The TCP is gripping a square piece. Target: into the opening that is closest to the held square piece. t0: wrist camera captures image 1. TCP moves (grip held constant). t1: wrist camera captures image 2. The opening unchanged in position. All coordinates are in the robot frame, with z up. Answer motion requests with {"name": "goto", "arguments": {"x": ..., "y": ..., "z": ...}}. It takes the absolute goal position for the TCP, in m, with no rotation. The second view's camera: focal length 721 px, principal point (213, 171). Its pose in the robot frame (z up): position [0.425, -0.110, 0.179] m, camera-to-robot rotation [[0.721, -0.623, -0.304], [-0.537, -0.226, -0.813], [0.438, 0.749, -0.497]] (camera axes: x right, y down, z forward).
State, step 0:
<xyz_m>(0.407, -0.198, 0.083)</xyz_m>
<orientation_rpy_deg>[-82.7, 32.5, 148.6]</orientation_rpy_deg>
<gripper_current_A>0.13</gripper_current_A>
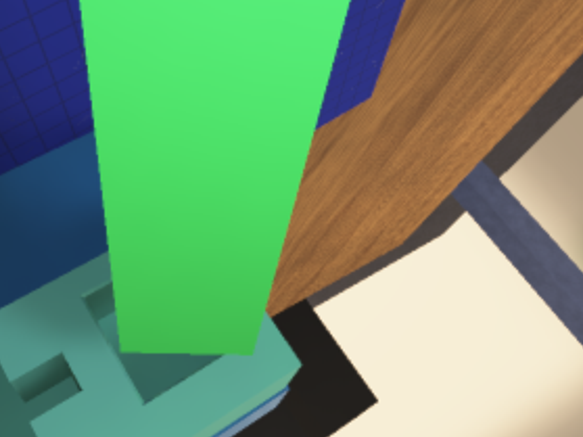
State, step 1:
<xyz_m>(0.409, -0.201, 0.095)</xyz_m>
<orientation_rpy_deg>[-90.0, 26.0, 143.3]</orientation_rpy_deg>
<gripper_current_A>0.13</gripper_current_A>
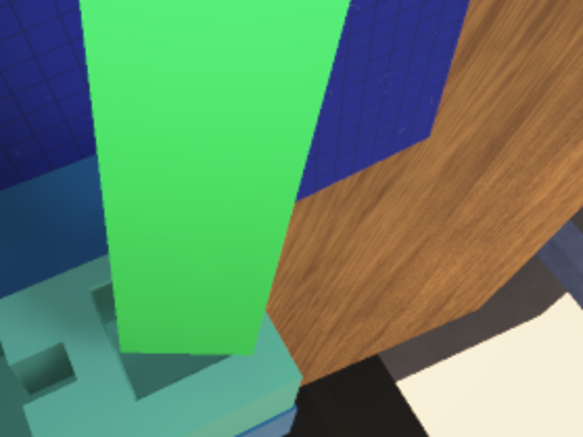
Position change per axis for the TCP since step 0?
(0.002, -0.003, 0.012)
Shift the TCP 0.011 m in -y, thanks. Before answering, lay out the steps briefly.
Now at (0.409, -0.201, 0.095)
Move by (0.000, -0.011, 0.000)
x: 0.409 + 0.000 = 0.409
y: -0.201 - 0.011 = -0.212
z: 0.095 + 0.000 = 0.095
So: {"name": "goto", "arguments": {"x": 0.409, "y": -0.212, "z": 0.095}}
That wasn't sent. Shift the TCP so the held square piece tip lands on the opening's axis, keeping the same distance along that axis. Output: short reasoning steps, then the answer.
Now at (0.409, -0.201, 0.095)
Move by (-0.005, 0.004, -0.002)
x: 0.409 - 0.005 = 0.404
y: -0.201 + 0.004 = -0.197
z: 0.095 - 0.002 = 0.093
So: {"name": "goto", "arguments": {"x": 0.404, "y": -0.197, "z": 0.093}}
